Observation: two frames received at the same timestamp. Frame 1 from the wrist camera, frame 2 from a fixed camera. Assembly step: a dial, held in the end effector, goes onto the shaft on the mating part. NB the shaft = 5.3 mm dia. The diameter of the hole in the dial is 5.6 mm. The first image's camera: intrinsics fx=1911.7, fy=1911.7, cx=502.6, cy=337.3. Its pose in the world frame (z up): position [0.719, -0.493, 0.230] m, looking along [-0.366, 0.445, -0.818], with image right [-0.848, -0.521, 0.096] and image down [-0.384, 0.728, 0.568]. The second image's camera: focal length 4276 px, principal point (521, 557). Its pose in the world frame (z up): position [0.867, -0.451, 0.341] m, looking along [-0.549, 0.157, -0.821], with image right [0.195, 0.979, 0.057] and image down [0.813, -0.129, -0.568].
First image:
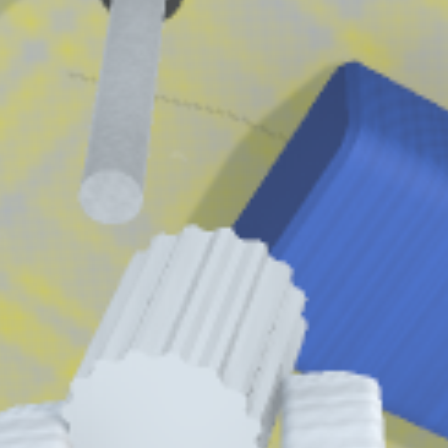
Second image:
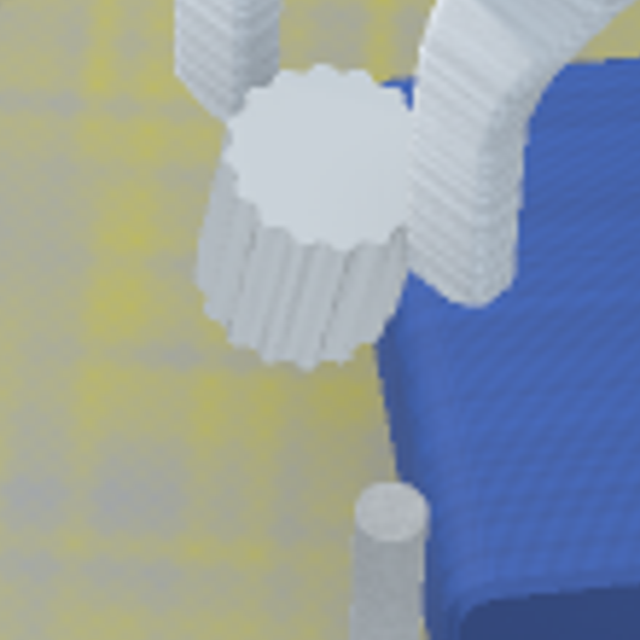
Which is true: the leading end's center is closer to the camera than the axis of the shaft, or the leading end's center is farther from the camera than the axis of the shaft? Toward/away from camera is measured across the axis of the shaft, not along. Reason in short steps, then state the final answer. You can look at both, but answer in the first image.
The first image: leading end at (215, 305), shaft at (111, 197)
The second image: leading end at (296, 277), shaft at (391, 511)
Let g be the gap along the axis, d the offset away from the first image's camera, and s the offset to the right in the first image
s ≈ 9.1 mm
In the first image it looks 7.0 mm out along the axis: 0.51 g + 0.86 d - 0.05 s = 7.0
In the second image it looks -7.5 mm across the axis (right is positive): 0.83 d - 0.56 s = -7.5
Solving: g = 19.5 mm, d = -2.9 mm
Final answer: closer
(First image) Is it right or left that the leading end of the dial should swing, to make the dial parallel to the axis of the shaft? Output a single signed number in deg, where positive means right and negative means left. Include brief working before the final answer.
Leading end at (215, 305)
10 mm back along its center line: (184, 381)
If it were straight, that would be at (211, 381)
The difference has a component of 26.8 px left
At about 13.9 px/mm, that's 26.8 / 13.9 = 1.9 mm
Its back end leans asin(1.9 / 10) = 11° that way, so its leading end points right
Final answer: -11
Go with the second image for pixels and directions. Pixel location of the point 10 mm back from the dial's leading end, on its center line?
(318, 205)
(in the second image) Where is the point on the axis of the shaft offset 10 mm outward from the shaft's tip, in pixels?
(395, 430)
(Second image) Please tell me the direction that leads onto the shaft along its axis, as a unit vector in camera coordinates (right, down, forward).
[-0.06, 0.57, 0.82]
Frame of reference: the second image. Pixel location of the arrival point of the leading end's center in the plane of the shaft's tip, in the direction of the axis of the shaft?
(293, 440)
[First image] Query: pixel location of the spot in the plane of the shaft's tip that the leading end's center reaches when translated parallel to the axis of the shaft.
(221, 180)
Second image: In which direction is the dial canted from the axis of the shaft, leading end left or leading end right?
left
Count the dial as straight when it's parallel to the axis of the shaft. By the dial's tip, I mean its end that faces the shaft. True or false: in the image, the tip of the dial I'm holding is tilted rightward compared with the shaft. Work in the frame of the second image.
False
